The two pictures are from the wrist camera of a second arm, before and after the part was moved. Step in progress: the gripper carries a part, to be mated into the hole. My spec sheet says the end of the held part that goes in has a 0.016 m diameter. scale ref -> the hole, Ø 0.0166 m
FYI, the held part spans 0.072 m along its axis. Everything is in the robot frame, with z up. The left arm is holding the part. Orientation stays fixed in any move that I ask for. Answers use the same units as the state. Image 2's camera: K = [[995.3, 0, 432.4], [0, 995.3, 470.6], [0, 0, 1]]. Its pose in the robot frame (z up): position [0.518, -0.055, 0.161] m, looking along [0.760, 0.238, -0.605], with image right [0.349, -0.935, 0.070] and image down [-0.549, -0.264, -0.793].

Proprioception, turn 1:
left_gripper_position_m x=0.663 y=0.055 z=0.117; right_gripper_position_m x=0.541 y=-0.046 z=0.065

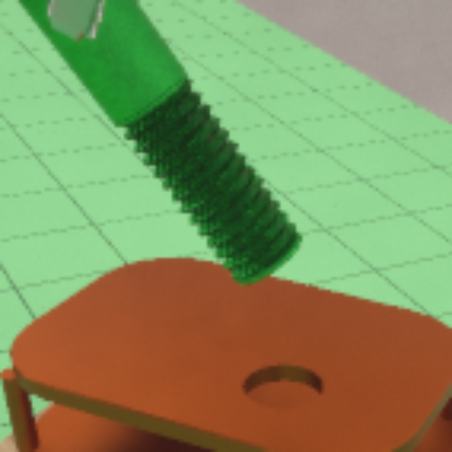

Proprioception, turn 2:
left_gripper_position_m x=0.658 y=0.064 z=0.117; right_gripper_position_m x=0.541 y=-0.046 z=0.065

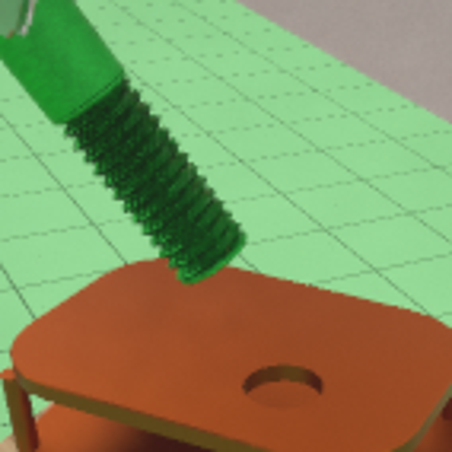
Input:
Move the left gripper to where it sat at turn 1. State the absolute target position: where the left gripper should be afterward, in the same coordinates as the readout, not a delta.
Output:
x=0.663 y=0.055 z=0.117
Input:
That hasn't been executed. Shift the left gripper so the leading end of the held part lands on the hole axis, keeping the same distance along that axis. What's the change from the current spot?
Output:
x=0.004 y=-0.012 z=0.000
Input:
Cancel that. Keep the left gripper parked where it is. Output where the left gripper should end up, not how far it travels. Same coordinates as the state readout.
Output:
x=0.658 y=0.064 z=0.117
